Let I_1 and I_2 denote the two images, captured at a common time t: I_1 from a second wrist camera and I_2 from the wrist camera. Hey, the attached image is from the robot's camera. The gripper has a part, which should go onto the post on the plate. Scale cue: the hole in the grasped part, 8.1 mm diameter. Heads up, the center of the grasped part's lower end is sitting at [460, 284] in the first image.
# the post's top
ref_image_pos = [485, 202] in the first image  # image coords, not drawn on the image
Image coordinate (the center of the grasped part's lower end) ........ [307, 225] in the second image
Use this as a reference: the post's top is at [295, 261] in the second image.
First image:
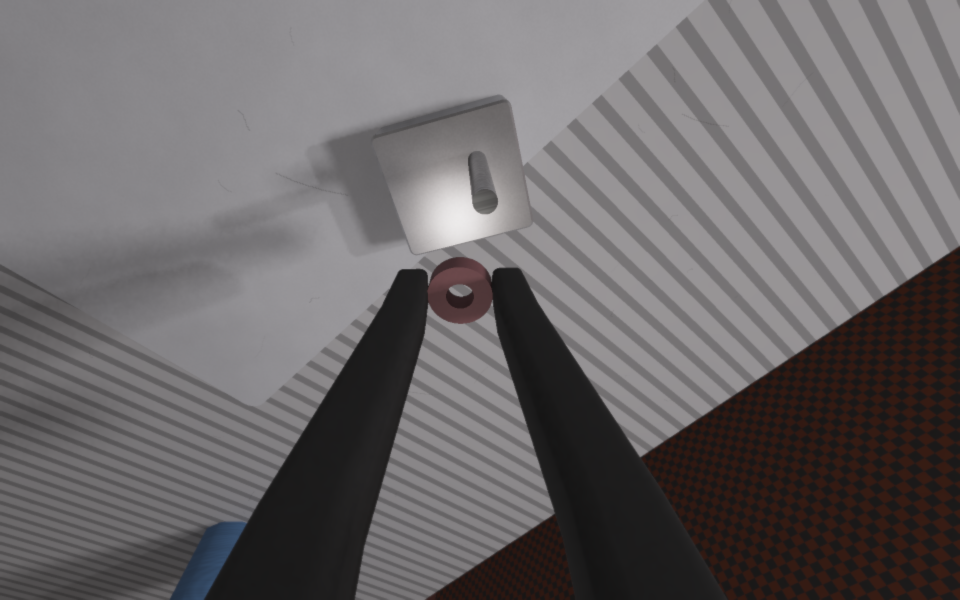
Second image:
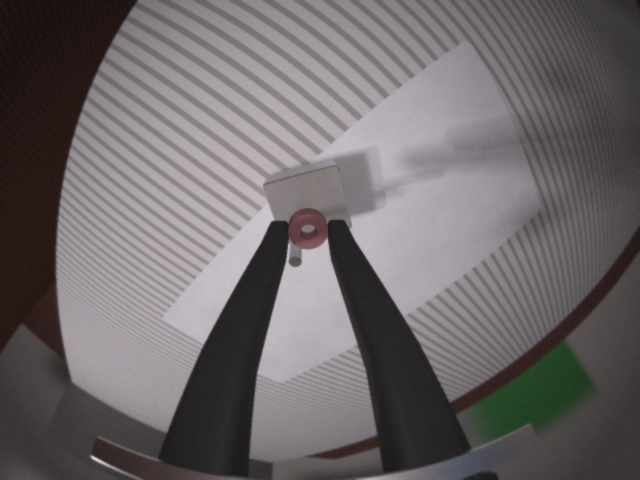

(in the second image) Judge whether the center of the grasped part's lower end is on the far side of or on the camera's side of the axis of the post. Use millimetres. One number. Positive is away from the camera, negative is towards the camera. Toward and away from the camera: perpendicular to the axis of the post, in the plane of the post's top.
-24.9
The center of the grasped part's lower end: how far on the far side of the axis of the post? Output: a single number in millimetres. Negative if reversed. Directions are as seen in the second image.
-24.9
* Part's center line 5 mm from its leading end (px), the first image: [460, 292]
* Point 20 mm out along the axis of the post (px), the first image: [490, 227]
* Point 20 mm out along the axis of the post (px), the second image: [293, 285]
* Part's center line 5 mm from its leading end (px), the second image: [308, 230]
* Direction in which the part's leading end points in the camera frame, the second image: [-0.10, -0.51, 0.85]
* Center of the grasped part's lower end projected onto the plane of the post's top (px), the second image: [307, 221]
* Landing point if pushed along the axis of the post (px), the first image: [460, 279]
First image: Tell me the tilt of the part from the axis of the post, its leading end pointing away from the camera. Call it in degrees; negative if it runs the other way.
0
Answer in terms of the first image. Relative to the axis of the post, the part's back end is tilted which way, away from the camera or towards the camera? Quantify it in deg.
0 deg
